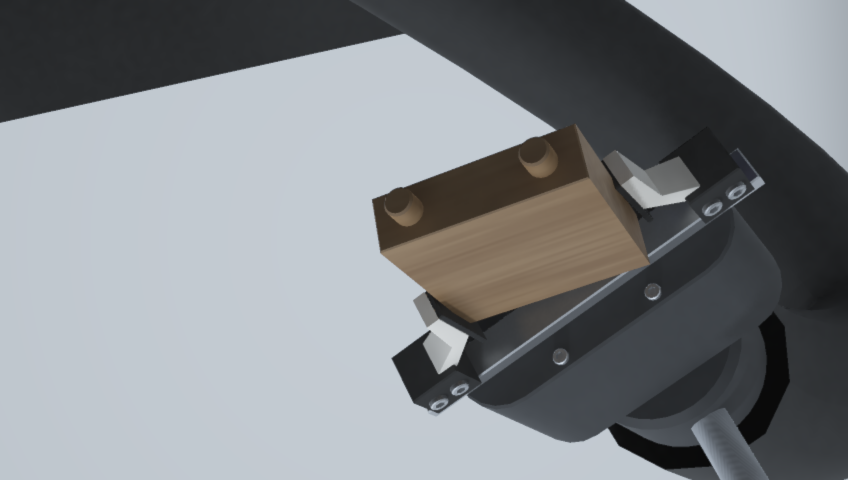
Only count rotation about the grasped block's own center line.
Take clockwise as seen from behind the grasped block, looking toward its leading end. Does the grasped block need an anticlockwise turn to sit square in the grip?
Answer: no
